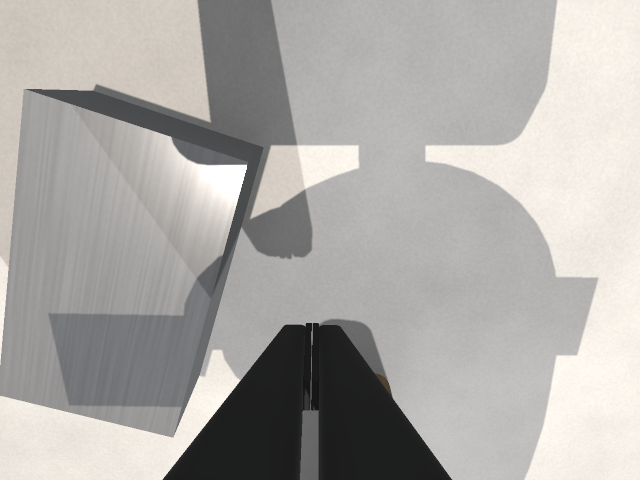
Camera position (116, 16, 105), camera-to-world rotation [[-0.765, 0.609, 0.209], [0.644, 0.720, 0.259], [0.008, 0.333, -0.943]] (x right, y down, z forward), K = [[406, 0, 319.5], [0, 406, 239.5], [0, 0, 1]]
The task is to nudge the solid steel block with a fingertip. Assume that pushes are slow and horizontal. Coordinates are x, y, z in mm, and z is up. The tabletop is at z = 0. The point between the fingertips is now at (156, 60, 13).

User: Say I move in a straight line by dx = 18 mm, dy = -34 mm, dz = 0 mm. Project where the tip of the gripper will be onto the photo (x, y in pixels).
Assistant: (168, 285)

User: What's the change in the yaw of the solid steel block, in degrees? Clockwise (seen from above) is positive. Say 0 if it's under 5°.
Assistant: 0
